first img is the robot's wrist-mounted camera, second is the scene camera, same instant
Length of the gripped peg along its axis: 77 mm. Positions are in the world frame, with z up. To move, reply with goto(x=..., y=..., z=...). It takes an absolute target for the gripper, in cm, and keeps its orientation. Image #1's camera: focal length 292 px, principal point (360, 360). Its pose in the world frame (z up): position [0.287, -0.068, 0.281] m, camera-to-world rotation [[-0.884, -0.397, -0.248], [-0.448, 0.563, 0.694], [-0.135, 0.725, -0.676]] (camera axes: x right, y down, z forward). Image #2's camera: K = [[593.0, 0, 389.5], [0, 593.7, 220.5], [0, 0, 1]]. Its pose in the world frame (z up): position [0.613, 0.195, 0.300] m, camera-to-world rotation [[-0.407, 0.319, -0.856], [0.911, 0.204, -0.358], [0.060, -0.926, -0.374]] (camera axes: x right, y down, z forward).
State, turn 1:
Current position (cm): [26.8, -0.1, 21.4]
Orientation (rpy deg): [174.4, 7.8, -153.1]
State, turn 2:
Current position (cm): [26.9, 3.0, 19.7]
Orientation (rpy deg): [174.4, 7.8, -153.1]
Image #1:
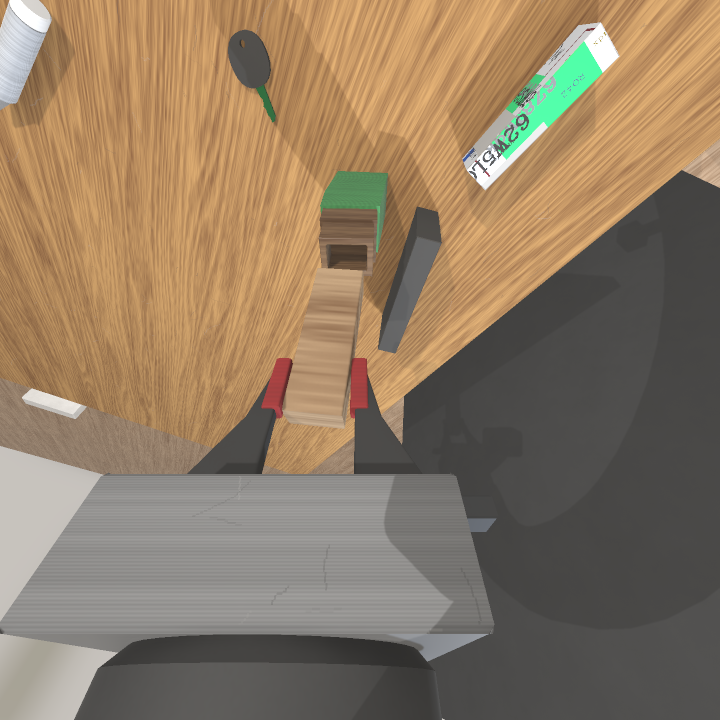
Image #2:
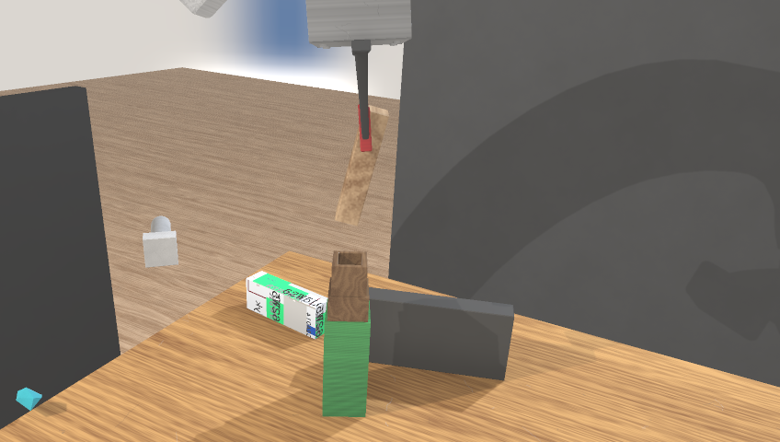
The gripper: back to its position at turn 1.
goto(x=26.8, y=-0.1, z=21.4)
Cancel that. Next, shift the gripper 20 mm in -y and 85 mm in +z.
goto(x=26.9, y=1.0, z=28.2)
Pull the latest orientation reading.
[174.4, 7.8, -153.1]
